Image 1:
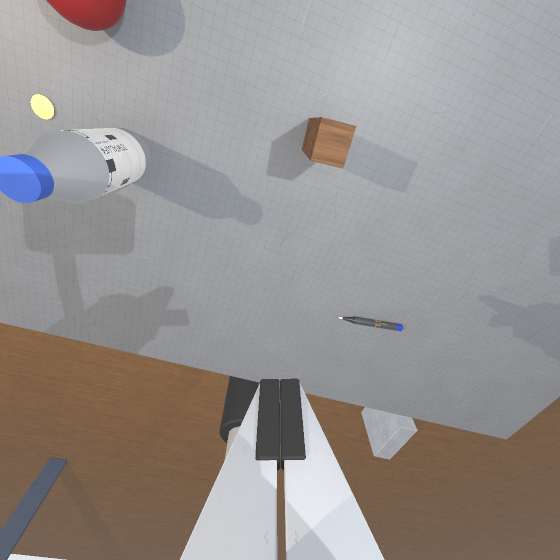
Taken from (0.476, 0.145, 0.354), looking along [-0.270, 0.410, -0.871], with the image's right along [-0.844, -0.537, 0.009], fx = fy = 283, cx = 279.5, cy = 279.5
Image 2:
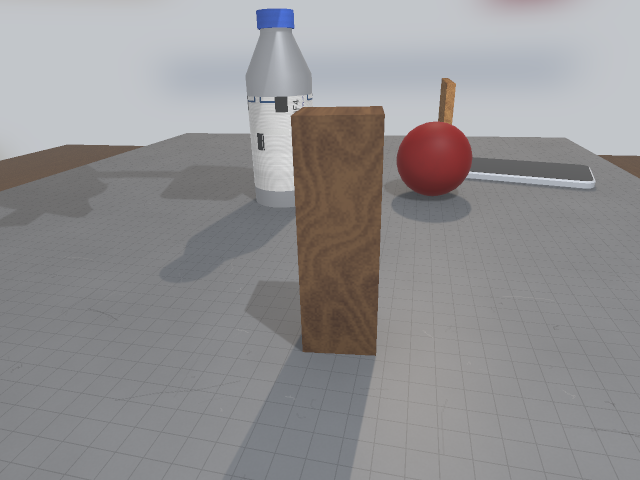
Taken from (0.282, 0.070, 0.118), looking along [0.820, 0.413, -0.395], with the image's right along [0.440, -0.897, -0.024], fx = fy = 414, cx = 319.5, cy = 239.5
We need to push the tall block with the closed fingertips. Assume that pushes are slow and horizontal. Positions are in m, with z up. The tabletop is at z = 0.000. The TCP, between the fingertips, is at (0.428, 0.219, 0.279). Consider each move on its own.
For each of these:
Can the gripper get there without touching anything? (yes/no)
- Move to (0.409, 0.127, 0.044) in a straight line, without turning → no
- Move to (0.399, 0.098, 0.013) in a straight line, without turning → no
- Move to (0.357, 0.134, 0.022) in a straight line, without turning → yes
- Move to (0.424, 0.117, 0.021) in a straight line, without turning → no
